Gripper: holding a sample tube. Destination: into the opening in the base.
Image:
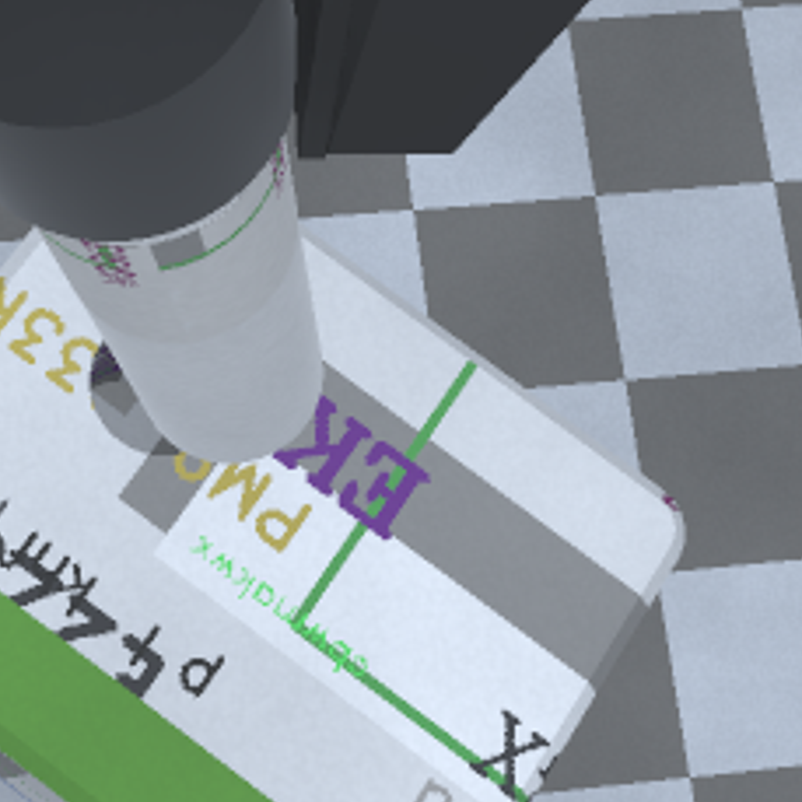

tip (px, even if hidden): (231, 375)
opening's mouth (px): (161, 383)
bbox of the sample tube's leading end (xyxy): [150, 296, 314, 456]
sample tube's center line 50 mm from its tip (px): (148, 150)
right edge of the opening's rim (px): (233, 385)
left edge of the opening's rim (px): (89, 381)
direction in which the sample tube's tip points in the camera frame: [0.14, 0.33, 0.93]
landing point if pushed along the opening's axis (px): (155, 470)
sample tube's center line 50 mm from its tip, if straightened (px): (394, 172)
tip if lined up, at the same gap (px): (238, 264)
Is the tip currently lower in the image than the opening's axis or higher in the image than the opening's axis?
lower
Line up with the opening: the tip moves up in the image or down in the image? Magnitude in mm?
up, 9.2 mm
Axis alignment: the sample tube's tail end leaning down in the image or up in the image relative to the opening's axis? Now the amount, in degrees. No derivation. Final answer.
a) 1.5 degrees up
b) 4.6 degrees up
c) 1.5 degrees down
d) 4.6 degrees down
a
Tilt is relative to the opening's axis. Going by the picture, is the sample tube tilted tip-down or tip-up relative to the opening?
tip-down
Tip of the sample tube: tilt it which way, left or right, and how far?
15.2° to the left
